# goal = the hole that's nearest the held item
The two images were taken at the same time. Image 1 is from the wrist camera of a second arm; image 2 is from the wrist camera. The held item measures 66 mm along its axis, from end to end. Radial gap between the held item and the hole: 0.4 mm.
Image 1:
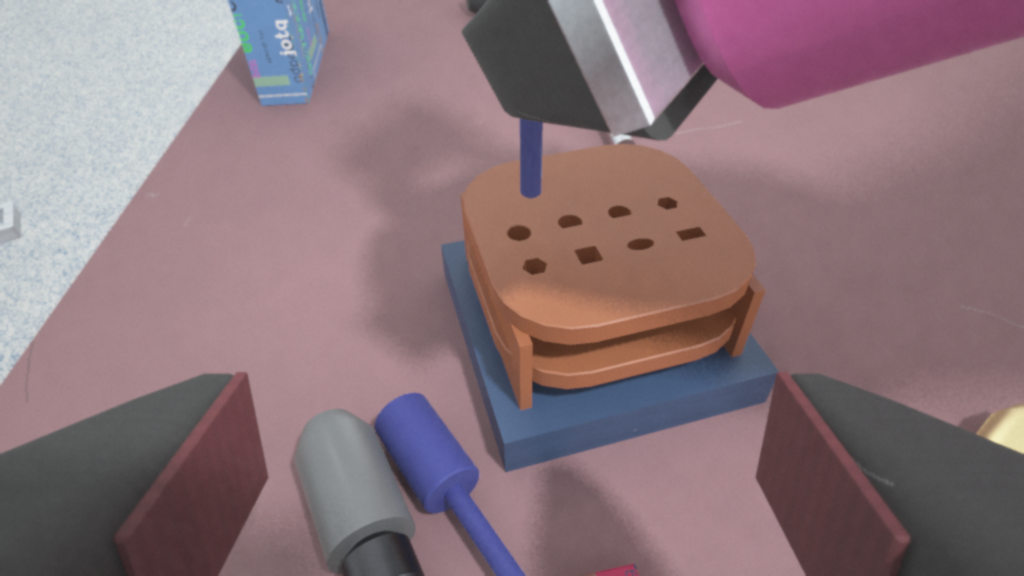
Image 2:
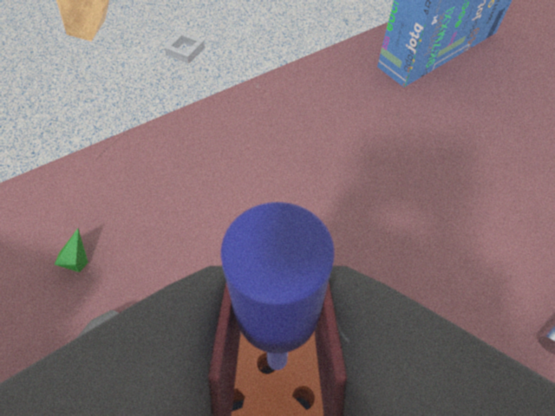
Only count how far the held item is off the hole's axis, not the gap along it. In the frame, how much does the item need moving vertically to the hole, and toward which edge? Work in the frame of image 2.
2 mm, toward the top edge
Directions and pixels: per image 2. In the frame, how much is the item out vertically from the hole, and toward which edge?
2 mm, toward the bottom edge
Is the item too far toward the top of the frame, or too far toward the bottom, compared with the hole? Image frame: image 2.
Too far toward the bottom
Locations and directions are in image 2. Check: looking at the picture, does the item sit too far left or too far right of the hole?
Too far right
